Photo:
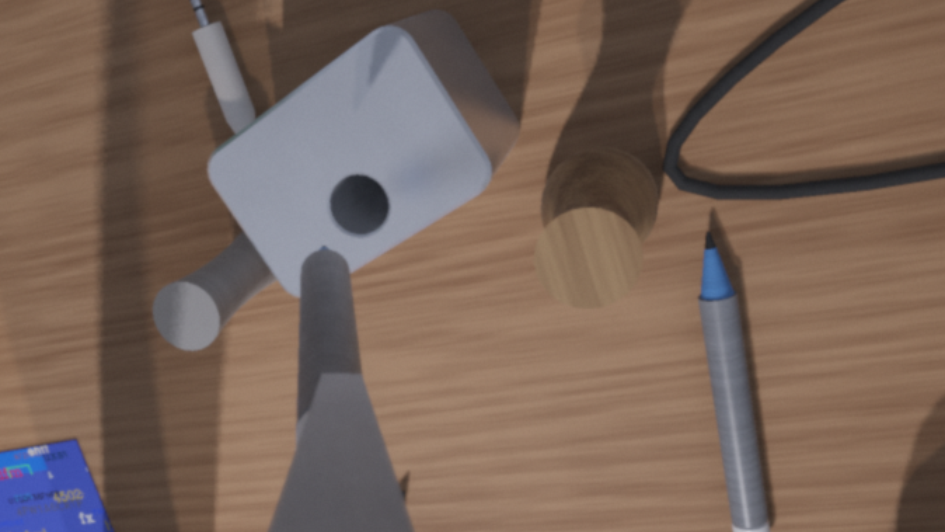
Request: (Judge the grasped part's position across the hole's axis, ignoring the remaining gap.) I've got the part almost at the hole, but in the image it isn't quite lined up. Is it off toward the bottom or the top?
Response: bottom
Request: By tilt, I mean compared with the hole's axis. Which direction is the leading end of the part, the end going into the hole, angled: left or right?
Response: left
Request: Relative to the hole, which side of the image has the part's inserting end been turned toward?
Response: Left
